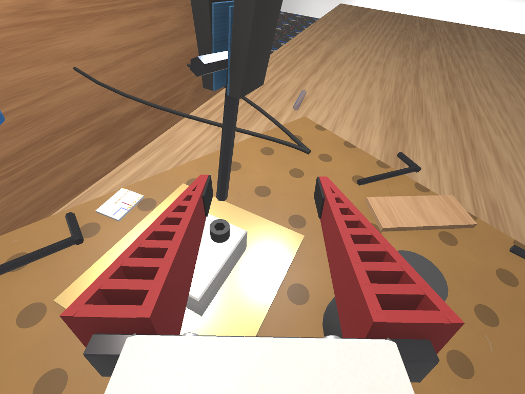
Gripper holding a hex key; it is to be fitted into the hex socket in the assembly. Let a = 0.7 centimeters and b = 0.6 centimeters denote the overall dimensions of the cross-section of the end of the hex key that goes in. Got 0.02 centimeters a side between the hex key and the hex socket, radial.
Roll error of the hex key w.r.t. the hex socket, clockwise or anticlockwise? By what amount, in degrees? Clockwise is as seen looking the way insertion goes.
Can't tell exactly from this view: somewhere between 20° clockwise and 10° anticlockwise. A closer look or another angle would help.
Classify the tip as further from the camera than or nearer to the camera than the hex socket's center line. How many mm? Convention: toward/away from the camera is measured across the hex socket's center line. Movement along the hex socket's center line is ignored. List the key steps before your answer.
Tip at (221, 198), hex socket at (219, 226)
Gap along the axis ≈ 24.5 mm
Pushed straight in, it lands at (222, 223)
Its miss has a component of 3.0 px further from the camera
Scale that way ≈ 1.15 px/mm
Offset = 3.0 / 1.15 = 2.6 mm
So: 2.6 mm further
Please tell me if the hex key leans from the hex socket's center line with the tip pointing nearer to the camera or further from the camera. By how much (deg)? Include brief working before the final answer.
If it were straight, the hex key would be seen about 44° from end-on
It's seen about 50° from end-on
Its rear end leans 50 - 44 = 6° further from the camera, so its tip points nearer to the camera
So: 6° nearer
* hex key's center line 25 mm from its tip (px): (225, 164)
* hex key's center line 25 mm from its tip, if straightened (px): (220, 166)
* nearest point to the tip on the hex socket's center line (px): (218, 201)
